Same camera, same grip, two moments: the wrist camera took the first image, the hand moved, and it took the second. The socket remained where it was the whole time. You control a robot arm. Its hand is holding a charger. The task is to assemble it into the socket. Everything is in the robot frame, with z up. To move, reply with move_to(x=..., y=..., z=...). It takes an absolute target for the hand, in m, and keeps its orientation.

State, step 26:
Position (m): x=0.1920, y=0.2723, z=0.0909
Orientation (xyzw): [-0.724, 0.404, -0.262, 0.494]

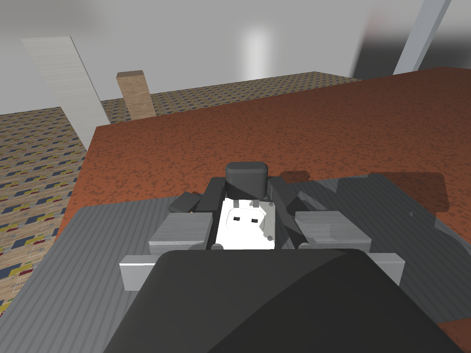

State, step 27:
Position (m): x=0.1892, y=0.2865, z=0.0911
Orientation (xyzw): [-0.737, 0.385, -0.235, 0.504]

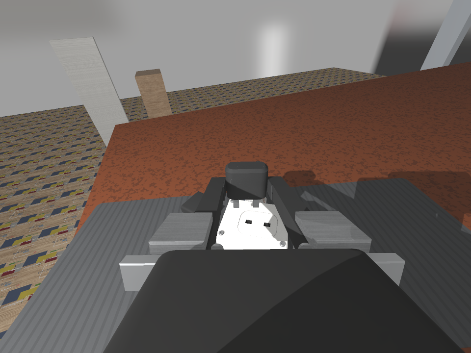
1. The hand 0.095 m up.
move_to(x=0.1892, y=0.2865, z=0.1861)

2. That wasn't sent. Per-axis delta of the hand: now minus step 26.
x=-0.0028, y=0.0142, z=0.0002
